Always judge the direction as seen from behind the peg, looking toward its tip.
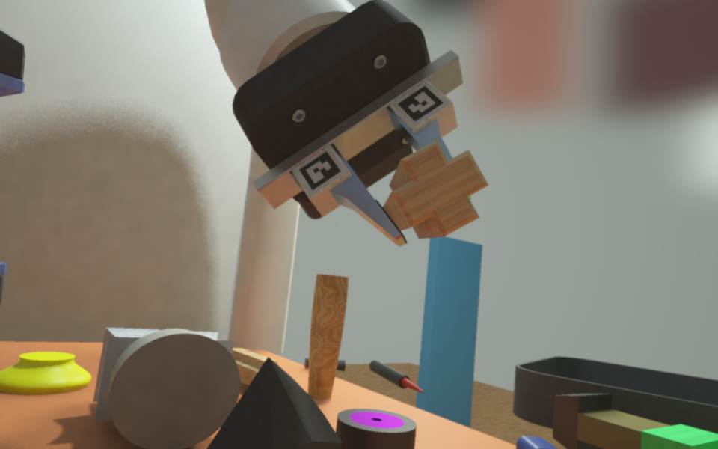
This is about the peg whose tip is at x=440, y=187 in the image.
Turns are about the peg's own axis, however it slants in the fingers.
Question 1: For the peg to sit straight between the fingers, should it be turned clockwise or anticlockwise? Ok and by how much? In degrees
5.2 degrees clockwise

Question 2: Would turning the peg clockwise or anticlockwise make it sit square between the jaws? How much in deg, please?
5.2 degrees clockwise
